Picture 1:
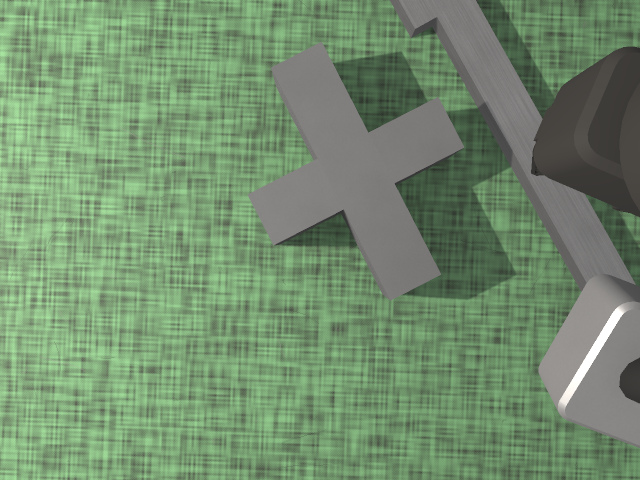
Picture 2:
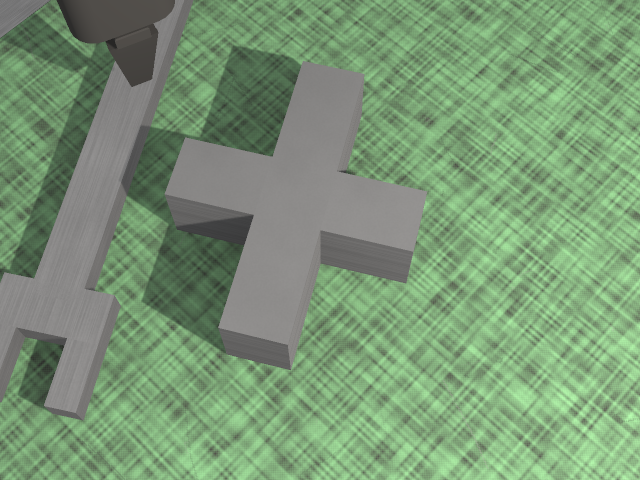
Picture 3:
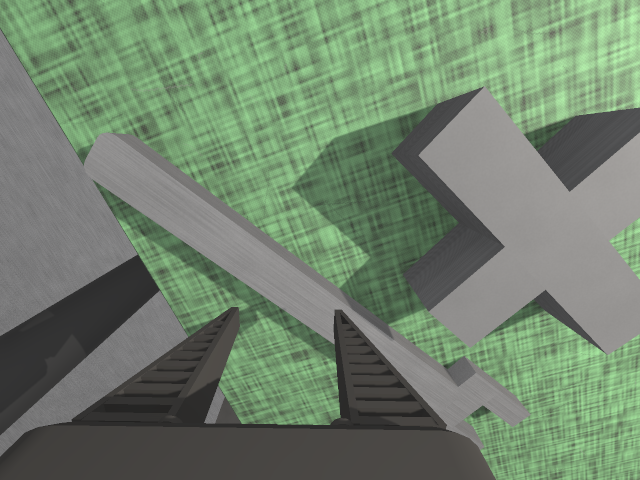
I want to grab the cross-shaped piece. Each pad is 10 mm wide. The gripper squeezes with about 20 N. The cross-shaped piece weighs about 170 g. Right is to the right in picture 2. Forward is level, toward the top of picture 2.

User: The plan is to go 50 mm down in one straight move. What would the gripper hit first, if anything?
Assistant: The wrench
